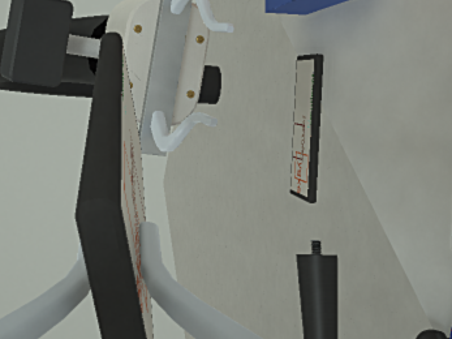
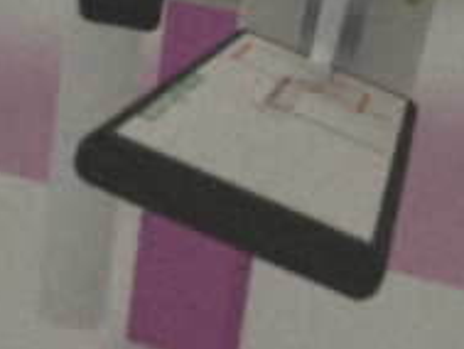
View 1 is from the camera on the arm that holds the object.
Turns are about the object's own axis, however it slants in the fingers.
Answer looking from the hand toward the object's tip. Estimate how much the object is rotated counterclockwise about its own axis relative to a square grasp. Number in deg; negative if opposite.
10.7
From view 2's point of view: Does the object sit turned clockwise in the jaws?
yes
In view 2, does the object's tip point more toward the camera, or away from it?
toward
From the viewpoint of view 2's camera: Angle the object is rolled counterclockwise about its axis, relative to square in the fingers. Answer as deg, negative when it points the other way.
-10.7
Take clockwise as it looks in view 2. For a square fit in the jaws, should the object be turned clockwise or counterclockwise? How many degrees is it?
counterclockwise, 10.7°
